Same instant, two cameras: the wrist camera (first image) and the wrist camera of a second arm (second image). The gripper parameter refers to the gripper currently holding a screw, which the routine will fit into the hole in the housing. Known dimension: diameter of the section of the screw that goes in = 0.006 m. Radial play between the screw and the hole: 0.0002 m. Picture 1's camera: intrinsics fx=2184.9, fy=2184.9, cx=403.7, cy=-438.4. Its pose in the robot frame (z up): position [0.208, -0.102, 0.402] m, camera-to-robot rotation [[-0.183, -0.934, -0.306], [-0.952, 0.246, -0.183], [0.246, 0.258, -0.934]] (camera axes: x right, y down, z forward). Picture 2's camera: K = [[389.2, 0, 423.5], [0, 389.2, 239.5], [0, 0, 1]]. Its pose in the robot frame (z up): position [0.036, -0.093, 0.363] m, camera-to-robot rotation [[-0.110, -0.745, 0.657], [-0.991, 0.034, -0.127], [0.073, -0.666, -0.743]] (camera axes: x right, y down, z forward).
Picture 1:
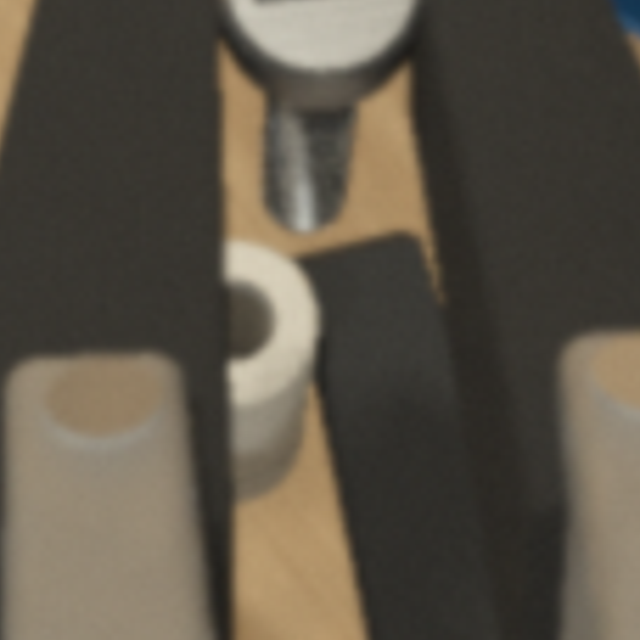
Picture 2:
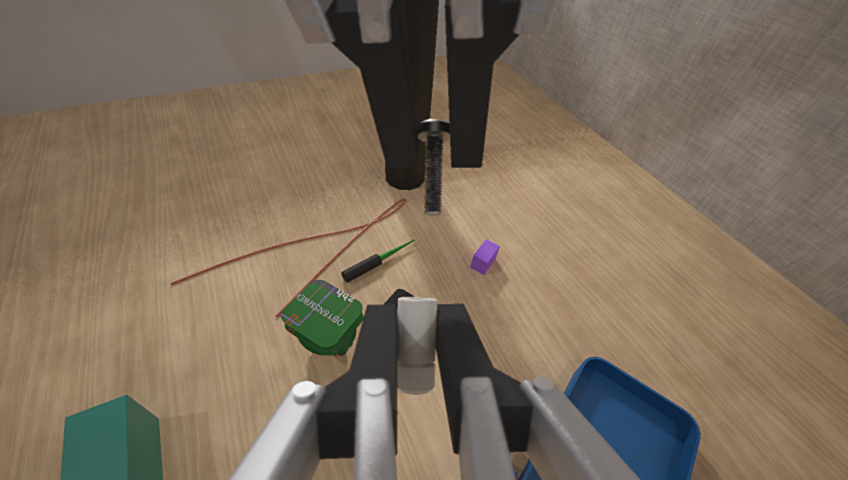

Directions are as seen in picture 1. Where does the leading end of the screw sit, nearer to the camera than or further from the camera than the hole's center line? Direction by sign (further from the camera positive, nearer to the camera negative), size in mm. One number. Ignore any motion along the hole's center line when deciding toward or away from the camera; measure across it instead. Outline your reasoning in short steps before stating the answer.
Picture 1: leading end at (304, 192), hole at (235, 320)
Picture 2: leading end at (432, 214), hole at (417, 298)
Let g be the gap along the axis, d the offset away from picture 1's camera, and s the offset to the right in picture 1
s ≈ 4.4 mm
In picture 1 it looks 8.0 mm out along the axis: 0.32 g + 0.95 d - 0.04 s = 8.0
In picture 2 it looks 27.1 mm out along the axis: 1.0 g + 0.05 d - 0.01 s = 27.1
Solving: g = 27.2 mm, d = -0.5 mm
Answer: -0.5

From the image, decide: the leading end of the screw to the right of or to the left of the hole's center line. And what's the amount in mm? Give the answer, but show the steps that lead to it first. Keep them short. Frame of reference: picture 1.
Leading end at (304, 192), hole at (235, 320)
Gap along the axis ≈ 27.2 mm
Pushed straight in, it lands at (291, 330)
Its miss has a component of 57.1 px to the right
Scale that way ≈ 13.13 px/mm
Offset = 57.1 / 13.13 = 4.3 mm
Answer: 4.3 mm right
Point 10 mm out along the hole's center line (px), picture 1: (236, 273)
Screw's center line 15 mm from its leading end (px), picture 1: (312, 97)
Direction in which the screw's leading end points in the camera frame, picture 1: [-0.07, 0.61, 0.79]
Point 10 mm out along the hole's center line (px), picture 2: (418, 267)
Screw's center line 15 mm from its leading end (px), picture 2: (434, 169)
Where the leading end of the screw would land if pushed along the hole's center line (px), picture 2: (430, 299)

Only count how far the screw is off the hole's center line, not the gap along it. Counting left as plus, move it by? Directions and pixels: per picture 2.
4.1 mm

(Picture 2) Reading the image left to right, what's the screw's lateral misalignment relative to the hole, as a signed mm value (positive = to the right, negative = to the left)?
+4.1 mm
